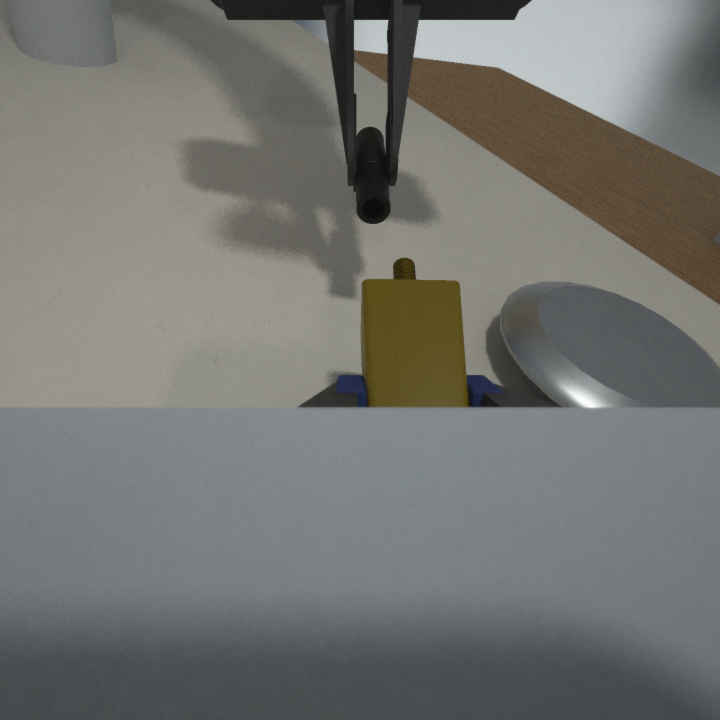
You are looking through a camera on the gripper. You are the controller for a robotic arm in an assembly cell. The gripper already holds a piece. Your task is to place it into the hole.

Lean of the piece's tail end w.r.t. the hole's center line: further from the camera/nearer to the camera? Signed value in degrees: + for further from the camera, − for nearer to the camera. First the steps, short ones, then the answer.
If it were straight, the piece would be seen about 39° from end-on
It's seen about 43° from end-on
Its tail end leans 43 - 39 = 4° further from the camera, so its tip points nearer to the camera
Final answer: 4
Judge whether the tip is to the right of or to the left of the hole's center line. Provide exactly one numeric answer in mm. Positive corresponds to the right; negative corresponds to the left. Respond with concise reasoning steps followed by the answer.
Tip at [403, 265], hole at [373, 209]
Gap along the axis ≈ 24.0 mm
Pushed straight in, it lands at [399, 226]
Its miss has a component of 24.3 px to the right
Scale that way ≈ 2.6 px/mm
Offset = 24.3 / 2.6 = 9.3 mm
Final answer: 9.3
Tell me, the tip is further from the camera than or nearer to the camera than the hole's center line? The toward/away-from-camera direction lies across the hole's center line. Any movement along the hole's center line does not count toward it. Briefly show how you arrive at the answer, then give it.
Tip at [403, 265], hole at [373, 209]
Gap along the axis ≈ 24.0 mm
Pushed straight in, it lands at [399, 226]
Its miss has a component of 20.0 px further from the camera
Scale that way ≈ 2.27 px/mm
Offset = 20.0 / 2.27 = 8.8 mm
Final answer: further
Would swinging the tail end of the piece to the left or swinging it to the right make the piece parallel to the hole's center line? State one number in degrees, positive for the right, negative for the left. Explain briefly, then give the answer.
Tip at [403, 265]
50 mm back along its center line: [410, 382]
If it were straight, that would be at [416, 375]
The difference has a component of 6.4 px to the left
At about 3.44 px/mm, that's 6.4 / 3.44 = 1.9 mm
Its tail end leans asin(1.9 / 50) = 2° that way, so its tip points to the right
Final answer: 2
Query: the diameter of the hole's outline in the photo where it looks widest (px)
23 px
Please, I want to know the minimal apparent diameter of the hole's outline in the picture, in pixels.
20 px
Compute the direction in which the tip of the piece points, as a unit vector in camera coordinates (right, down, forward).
[0.03, -0.82, 0.58]
